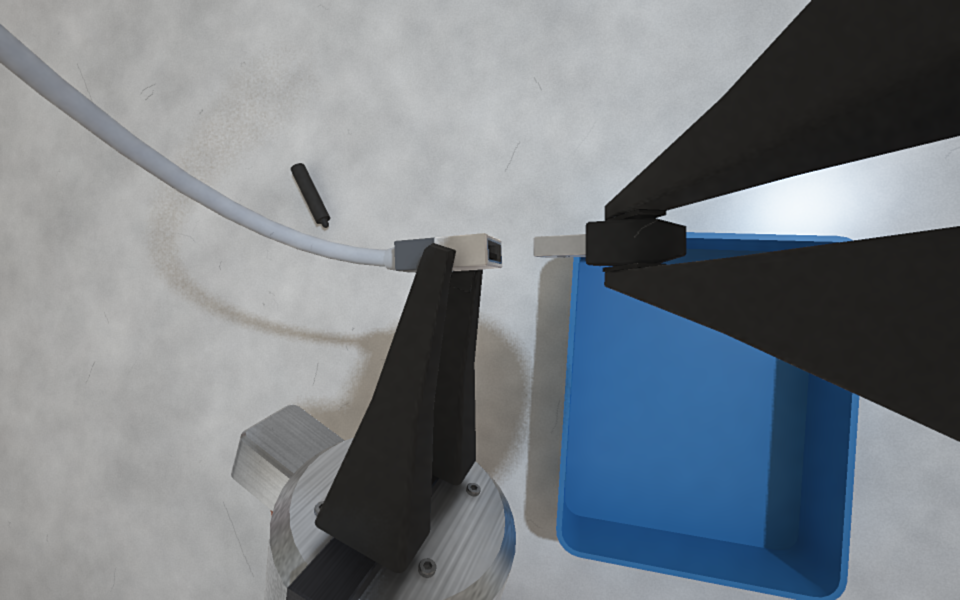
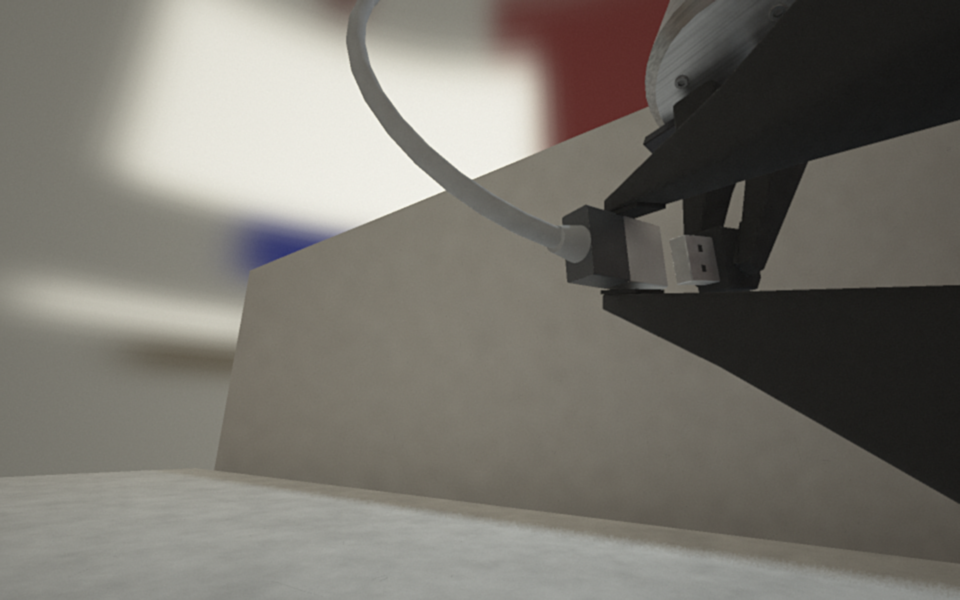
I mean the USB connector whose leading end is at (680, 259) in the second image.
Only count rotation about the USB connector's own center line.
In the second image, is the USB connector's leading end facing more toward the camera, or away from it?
Toward

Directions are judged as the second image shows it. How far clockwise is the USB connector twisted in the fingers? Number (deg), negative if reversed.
+3
